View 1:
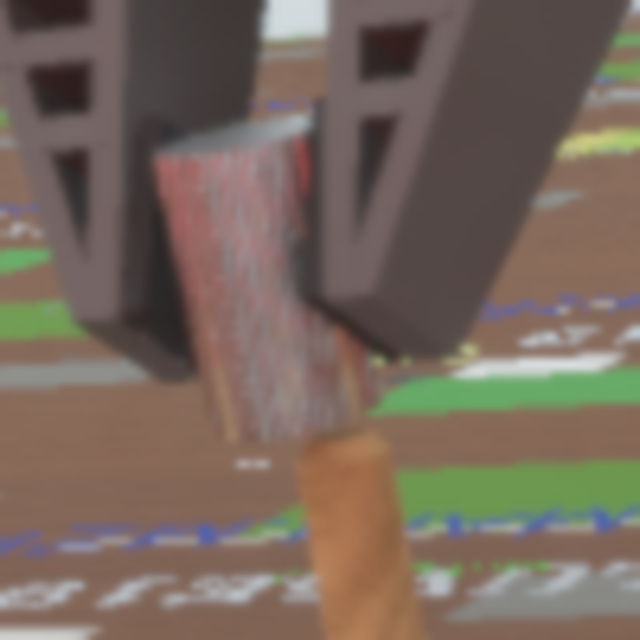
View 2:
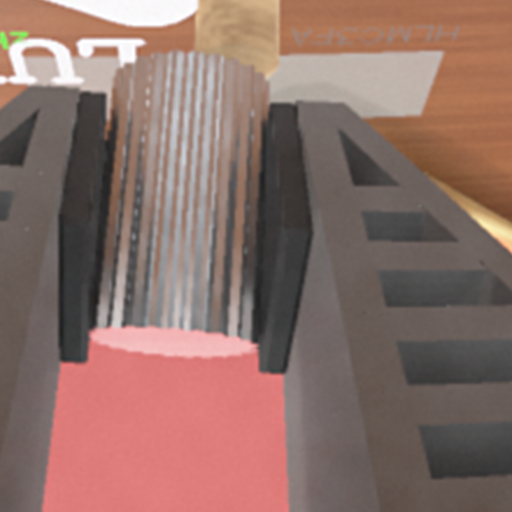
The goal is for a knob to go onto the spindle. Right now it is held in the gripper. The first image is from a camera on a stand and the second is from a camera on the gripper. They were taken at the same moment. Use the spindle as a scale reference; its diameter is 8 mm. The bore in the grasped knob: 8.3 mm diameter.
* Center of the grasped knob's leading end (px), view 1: (298, 417)
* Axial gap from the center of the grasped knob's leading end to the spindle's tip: 1 mm

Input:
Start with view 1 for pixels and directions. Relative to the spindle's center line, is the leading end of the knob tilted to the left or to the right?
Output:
Right

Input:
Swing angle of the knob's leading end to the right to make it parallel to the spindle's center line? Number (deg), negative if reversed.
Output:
-1.9
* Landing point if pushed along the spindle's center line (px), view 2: (192, 70)

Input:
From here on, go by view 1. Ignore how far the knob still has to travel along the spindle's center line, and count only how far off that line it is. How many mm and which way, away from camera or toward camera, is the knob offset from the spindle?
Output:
3 mm away from the camera.

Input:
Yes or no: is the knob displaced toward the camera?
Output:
No
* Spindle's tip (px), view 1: (339, 434)
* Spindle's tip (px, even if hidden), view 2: (236, 79)
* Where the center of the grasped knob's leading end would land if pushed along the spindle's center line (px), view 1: (301, 434)
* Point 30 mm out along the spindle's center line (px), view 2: (226, 403)
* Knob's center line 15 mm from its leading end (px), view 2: (179, 243)
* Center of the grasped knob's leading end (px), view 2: (191, 84)
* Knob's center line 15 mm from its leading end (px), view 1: (260, 241)

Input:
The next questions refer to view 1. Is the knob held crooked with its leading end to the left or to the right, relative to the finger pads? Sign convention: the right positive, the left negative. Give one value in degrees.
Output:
1.5

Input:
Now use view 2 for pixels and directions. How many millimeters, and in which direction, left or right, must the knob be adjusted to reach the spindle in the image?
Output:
4 mm, right
